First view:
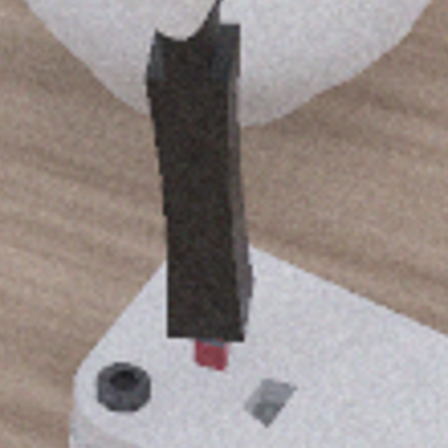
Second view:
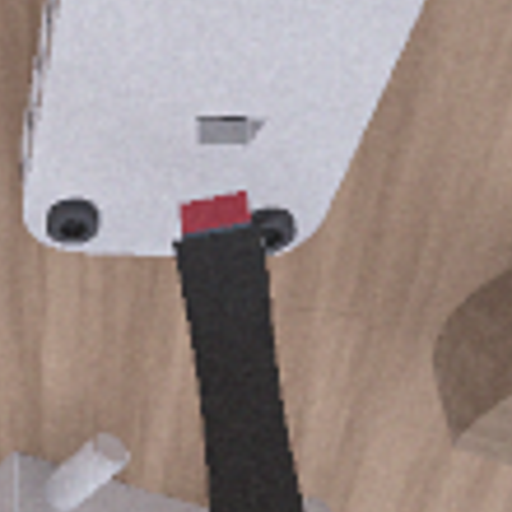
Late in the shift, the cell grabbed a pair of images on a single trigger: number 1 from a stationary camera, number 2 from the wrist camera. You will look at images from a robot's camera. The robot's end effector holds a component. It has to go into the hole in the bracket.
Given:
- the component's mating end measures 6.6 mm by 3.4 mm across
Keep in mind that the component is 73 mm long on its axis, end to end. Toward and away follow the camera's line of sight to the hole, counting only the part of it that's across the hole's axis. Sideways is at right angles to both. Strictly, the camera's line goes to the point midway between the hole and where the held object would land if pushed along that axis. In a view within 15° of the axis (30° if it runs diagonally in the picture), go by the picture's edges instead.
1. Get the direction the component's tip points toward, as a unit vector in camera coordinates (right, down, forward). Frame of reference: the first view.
[0.07, 0.68, 0.73]
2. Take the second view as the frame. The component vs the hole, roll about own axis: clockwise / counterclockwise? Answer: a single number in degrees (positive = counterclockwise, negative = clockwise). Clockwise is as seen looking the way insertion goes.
21
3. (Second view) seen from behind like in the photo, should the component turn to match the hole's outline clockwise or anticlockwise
clockwise
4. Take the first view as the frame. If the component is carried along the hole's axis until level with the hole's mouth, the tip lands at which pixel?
(210, 372)
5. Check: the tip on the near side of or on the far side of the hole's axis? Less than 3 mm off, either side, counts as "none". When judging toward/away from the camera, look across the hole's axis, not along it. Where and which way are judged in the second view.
Far side
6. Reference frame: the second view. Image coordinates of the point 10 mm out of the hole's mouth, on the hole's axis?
(239, 205)
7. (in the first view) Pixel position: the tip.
(213, 349)
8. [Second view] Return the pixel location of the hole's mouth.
(227, 130)
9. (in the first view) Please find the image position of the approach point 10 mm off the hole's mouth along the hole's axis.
(279, 334)
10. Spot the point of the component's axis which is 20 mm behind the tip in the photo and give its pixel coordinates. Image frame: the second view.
(238, 381)
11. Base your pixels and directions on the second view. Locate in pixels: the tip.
(213, 205)
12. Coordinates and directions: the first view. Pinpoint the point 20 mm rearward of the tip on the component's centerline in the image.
(203, 206)
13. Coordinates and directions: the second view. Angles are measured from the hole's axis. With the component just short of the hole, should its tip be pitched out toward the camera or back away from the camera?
Back away from the camera
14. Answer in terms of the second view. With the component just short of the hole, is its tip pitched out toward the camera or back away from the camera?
Out toward the camera
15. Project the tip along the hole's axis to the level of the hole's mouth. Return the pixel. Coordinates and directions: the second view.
(210, 180)
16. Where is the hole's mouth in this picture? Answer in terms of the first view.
(268, 399)
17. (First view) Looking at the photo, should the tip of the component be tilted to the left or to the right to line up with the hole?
To the left.
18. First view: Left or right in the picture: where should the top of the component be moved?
Right
